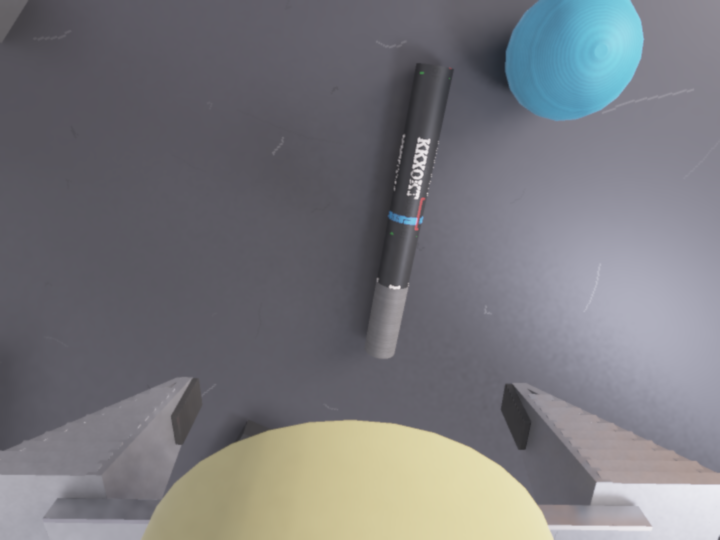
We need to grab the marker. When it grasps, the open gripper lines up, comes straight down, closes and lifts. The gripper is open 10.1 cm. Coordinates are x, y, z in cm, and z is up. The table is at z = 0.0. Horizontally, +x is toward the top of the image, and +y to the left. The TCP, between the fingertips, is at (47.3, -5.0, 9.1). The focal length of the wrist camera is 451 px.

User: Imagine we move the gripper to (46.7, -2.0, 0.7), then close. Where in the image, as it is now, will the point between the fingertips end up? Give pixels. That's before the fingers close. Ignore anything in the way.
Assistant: (294, 300)

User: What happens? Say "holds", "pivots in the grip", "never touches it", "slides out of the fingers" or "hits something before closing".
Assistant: hits something before closing

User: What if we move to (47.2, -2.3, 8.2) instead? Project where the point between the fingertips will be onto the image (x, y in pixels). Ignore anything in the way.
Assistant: (274, 378)

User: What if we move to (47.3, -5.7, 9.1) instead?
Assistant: (373, 393)

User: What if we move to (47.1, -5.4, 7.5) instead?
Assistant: (363, 370)

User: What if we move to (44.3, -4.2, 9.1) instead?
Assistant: (330, 462)
